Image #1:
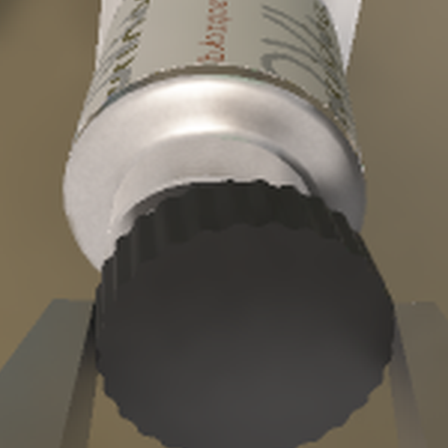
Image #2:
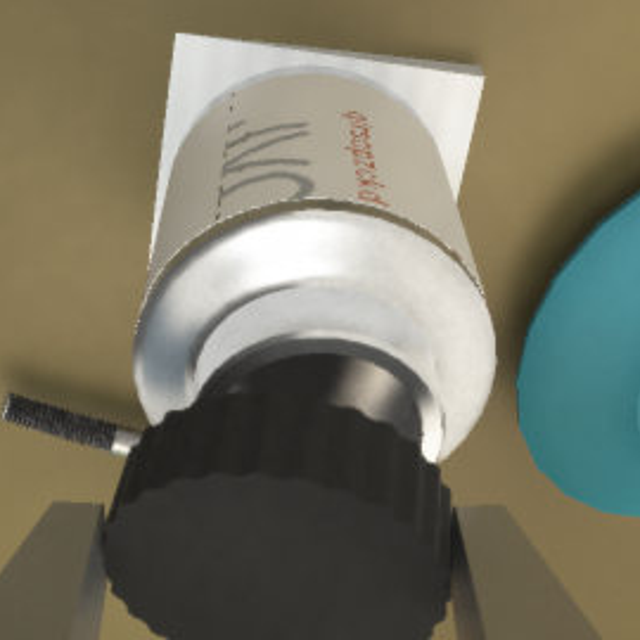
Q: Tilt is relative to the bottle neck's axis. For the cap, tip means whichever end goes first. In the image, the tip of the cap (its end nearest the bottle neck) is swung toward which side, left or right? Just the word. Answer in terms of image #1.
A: left

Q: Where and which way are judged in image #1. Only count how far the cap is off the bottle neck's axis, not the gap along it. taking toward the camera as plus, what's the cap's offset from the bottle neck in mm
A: +2.1 mm

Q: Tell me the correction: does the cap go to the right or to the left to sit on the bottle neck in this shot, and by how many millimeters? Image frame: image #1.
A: To the left, 3.7 millimeters

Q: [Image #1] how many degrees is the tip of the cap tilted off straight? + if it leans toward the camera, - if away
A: -8.4°
